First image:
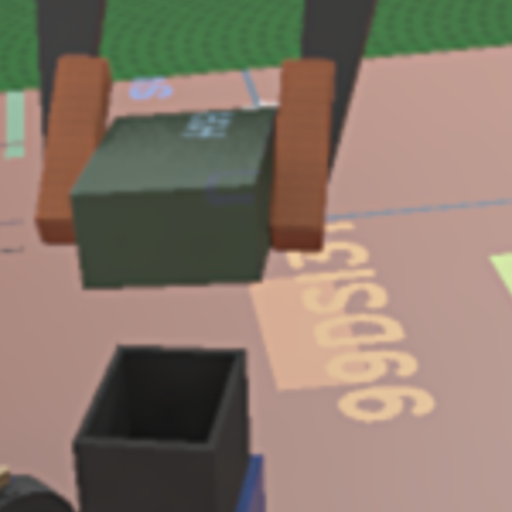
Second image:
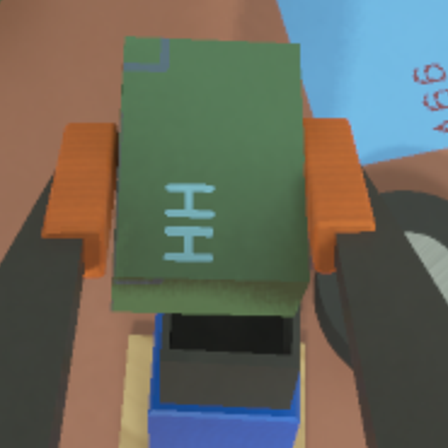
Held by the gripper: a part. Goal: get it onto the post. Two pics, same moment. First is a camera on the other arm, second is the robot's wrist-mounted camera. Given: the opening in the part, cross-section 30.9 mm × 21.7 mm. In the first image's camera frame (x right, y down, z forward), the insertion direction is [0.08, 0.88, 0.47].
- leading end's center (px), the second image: [203, 194]
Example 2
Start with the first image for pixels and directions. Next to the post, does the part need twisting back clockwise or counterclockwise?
clockwise
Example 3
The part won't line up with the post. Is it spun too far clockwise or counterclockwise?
It's spun 3° too far counterclockwise.
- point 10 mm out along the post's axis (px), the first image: [158, 334]
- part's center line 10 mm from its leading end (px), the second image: [209, 164]
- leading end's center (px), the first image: [189, 241]
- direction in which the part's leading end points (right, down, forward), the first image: [0.13, 0.90, 0.41]
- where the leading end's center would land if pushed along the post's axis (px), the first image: [198, 395]
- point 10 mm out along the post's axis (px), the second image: [237, 239]
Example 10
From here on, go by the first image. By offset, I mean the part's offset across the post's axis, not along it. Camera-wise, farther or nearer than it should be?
Nearer
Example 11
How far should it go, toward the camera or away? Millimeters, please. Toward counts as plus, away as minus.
-1 mm
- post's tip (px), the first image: [162, 394]
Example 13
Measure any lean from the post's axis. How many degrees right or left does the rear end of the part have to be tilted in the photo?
2° right.
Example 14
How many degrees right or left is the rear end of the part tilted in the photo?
2° left.
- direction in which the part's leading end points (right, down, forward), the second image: [-0.10, 0.58, 0.81]
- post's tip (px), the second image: [233, 266]
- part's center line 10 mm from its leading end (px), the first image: [181, 173]
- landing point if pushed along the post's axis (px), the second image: [199, 266]
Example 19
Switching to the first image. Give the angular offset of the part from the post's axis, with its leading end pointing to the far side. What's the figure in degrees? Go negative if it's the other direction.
-3
